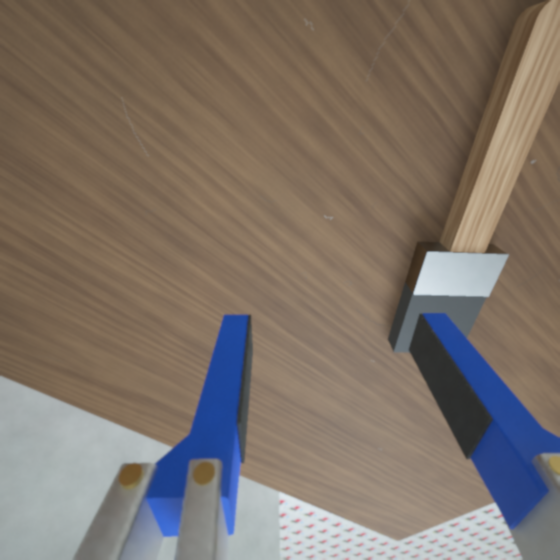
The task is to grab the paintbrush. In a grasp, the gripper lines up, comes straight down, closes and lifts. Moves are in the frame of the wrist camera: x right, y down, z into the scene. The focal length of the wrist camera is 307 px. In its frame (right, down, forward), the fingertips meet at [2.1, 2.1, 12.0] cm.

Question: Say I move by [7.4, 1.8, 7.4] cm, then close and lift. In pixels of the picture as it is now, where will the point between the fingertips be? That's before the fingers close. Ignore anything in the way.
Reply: [431, 340]

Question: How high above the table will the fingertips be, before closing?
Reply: 0.9 cm

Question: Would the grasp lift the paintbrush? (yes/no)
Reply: yes

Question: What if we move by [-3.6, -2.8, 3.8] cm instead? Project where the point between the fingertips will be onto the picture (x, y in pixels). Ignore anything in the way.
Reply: [250, 266]

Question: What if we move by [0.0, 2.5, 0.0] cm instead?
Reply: [333, 397]

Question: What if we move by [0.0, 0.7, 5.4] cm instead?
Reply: [316, 329]

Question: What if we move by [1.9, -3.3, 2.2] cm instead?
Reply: [366, 253]

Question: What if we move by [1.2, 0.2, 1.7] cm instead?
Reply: [354, 330]

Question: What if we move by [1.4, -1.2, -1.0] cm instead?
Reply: [378, 304]

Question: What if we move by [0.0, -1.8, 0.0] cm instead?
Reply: [333, 285]
